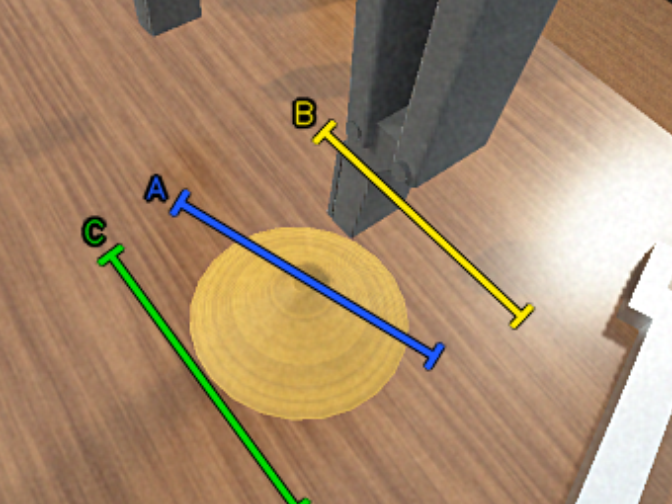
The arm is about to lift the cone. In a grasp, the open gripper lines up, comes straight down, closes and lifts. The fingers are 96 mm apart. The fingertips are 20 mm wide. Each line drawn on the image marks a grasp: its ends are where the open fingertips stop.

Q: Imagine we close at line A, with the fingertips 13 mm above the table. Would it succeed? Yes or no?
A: No
